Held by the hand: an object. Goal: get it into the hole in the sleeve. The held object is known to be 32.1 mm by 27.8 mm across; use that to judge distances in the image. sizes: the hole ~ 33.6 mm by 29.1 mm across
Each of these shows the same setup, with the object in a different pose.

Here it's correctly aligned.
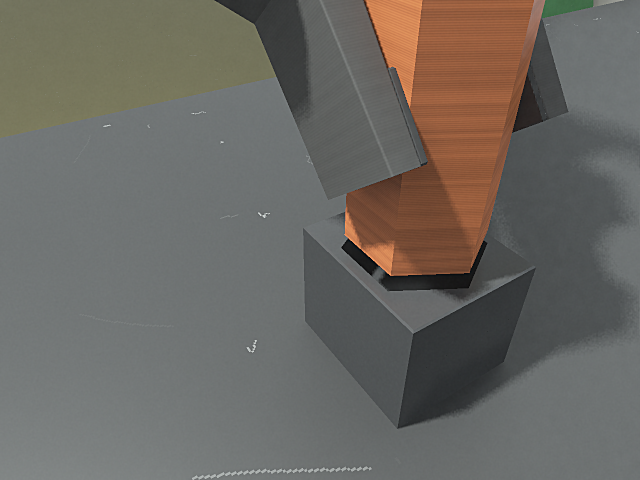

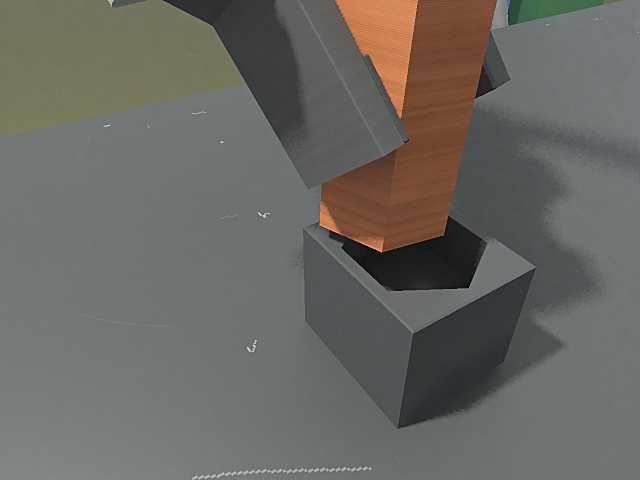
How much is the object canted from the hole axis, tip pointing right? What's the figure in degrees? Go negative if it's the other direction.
-2

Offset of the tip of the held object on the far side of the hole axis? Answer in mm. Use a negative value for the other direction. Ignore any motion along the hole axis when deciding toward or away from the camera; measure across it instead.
+7.5

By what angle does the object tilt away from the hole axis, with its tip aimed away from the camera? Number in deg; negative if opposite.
-2

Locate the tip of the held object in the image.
(381, 210)

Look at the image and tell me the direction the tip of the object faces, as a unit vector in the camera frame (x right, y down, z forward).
[-0.04, 0.79, 0.61]

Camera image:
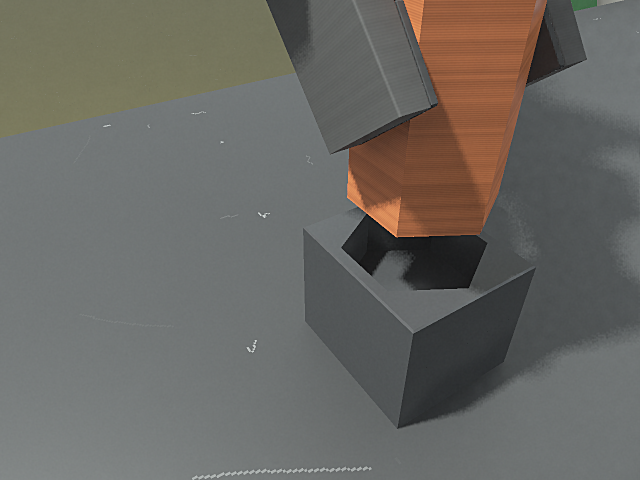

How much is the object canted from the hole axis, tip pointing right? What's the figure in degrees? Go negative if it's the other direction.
0

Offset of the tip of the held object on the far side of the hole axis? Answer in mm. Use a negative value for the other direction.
-0.2

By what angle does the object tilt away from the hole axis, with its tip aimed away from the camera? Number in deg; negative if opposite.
0

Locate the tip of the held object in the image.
(423, 195)

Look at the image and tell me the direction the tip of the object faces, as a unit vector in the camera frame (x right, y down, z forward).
[-0.01, 0.78, 0.63]

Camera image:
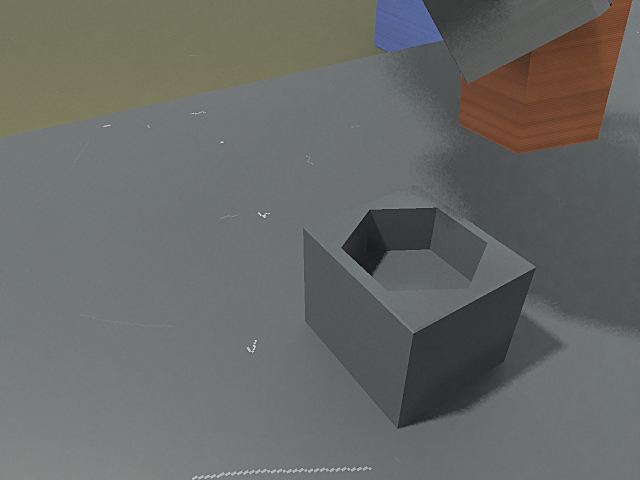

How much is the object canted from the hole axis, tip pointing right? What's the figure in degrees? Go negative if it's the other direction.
+7

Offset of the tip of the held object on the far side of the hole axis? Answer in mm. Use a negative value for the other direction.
+23.0

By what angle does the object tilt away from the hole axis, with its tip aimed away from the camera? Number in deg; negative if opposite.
+8

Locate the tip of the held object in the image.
(531, 111)

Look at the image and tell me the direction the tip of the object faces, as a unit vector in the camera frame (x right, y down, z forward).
[0.15, 0.70, 0.70]

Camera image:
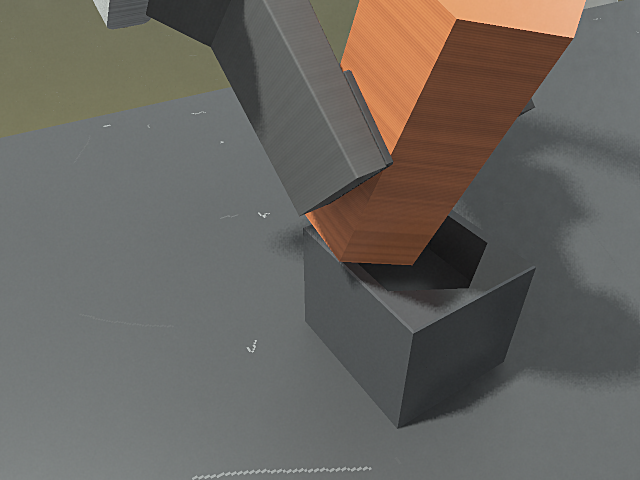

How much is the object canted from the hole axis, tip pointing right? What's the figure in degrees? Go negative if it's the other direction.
-15

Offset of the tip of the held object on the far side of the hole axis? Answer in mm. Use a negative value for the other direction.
+1.7

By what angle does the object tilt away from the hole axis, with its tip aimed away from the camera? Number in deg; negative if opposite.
+16

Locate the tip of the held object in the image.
(368, 209)

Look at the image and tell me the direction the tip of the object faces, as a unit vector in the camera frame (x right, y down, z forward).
[-0.22, 0.53, 0.82]
